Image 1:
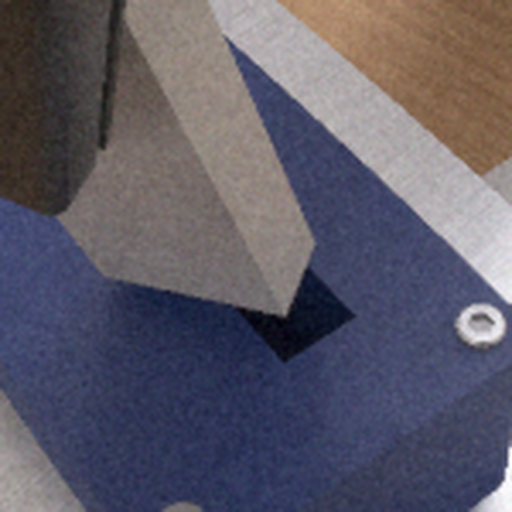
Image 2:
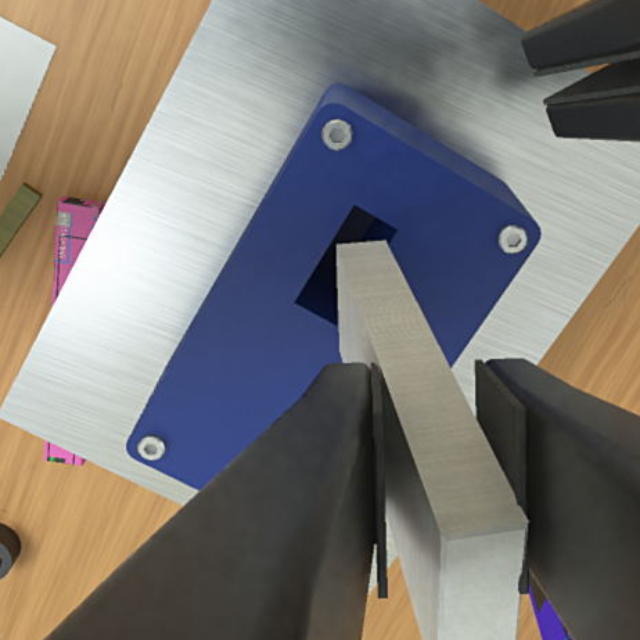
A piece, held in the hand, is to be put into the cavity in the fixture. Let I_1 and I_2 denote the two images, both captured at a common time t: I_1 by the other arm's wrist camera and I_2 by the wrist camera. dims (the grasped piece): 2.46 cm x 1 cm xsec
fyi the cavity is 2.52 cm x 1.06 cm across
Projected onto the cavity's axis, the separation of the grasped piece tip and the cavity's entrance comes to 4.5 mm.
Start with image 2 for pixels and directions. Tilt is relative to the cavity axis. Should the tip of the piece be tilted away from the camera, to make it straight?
Yes

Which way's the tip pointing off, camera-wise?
Toward the camera.

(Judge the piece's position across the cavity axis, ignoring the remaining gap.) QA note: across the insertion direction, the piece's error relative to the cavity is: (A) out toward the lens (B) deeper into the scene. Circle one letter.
B

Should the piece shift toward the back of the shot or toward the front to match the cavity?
Toward the front

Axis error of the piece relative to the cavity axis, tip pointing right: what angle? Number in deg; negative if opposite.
-10

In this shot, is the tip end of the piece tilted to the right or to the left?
It's tilted to the left.

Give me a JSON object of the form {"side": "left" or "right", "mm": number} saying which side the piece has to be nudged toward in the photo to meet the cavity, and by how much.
{"side": "left", "mm": 3.5}

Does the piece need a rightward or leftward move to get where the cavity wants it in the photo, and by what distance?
Leftward, 3.5 mm

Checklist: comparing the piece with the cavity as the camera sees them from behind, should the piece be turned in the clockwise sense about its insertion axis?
Yes
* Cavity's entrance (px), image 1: [259, 273]
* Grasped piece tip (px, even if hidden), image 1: [208, 261]
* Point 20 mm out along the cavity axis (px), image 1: [242, 165]
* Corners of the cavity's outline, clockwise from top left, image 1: [169, 233], [238, 192], [356, 316], [284, 363]
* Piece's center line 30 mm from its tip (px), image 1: [117, 114]
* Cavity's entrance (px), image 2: [345, 266]
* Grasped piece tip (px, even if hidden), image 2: [361, 295]
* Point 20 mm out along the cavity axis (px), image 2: [343, 302]
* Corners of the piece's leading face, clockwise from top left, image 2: [338, 245], [382, 241], [383, 342], [341, 347]
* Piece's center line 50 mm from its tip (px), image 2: [419, 448]
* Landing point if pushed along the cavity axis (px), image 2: [361, 288]
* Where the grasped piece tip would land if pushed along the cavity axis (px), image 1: [212, 283]

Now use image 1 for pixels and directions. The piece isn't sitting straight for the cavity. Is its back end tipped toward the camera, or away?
Toward

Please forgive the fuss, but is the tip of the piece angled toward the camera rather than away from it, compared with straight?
No
